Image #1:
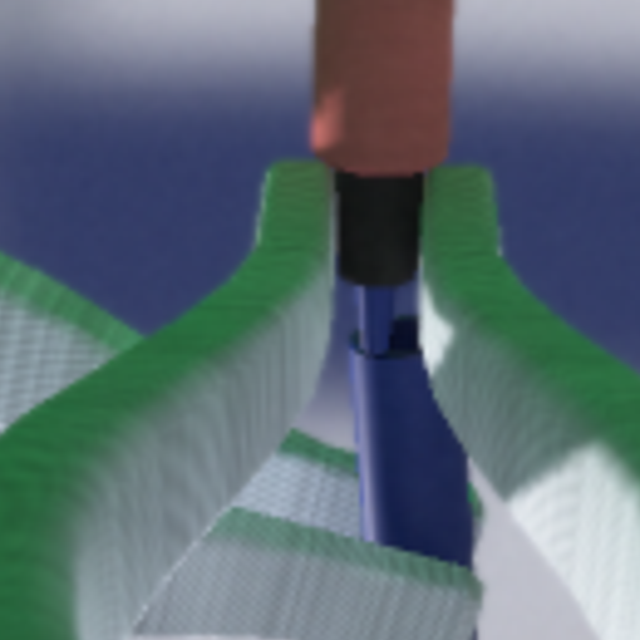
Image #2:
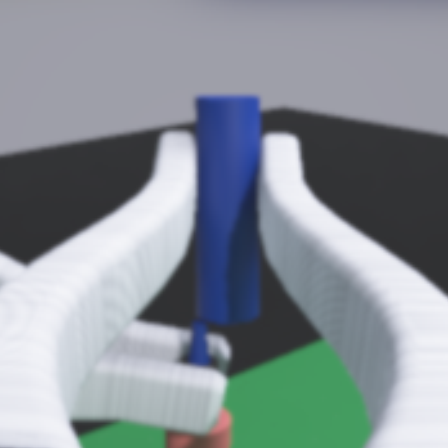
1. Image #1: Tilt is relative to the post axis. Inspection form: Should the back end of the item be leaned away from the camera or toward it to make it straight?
The back end should be leaned 2° away from the camera.
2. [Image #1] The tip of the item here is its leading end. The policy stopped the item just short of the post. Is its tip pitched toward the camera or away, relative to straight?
Its tip is pitched away from the camera.
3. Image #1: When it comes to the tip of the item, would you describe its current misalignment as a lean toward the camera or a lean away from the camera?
Away
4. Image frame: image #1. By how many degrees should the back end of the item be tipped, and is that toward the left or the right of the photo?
5°, toward the left.
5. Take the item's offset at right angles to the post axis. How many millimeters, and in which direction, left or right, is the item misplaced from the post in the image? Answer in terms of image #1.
3 mm, right
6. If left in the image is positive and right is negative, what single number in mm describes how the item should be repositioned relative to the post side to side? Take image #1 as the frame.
+3 mm
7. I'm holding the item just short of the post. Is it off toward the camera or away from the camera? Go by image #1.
It's off away from the camera.
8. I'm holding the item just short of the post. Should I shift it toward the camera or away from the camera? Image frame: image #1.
I should shift it toward the camera.
